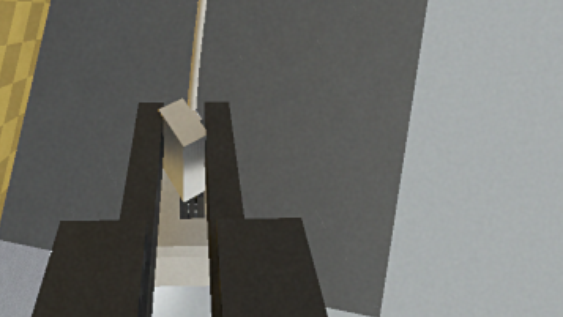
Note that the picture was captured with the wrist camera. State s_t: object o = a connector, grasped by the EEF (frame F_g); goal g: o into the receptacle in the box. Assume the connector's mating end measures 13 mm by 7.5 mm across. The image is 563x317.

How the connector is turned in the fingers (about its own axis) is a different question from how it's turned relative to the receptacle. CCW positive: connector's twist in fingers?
+30.5°
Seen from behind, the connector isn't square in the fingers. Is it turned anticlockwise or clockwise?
anticlockwise
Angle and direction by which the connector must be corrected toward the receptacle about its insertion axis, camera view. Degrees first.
30.5° clockwise
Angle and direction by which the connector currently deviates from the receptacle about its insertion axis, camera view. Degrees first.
30.5° counterclockwise
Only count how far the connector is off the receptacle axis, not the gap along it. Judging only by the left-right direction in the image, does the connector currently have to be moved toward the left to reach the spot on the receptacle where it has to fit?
No
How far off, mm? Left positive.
2.8 mm
